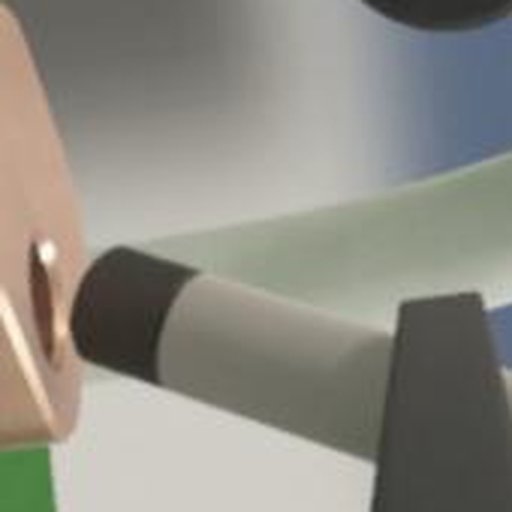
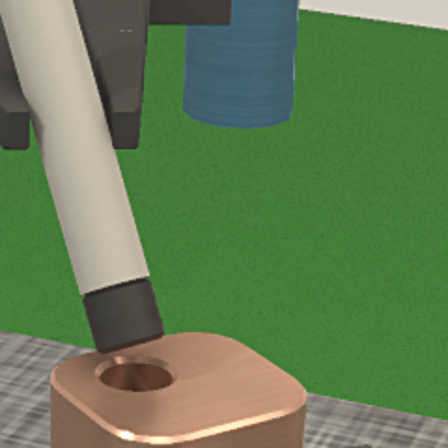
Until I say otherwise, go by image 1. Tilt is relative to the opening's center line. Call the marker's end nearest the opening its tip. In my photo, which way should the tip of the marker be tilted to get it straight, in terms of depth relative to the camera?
Toward the camera

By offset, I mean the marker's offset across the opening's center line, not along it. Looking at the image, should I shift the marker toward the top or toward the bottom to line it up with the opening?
Shift it toward the top of the image.

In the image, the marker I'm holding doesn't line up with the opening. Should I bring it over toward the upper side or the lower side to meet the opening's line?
upper

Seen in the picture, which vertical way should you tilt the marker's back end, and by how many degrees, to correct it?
Up, 23.0°

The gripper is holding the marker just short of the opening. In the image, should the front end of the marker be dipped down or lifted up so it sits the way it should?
down
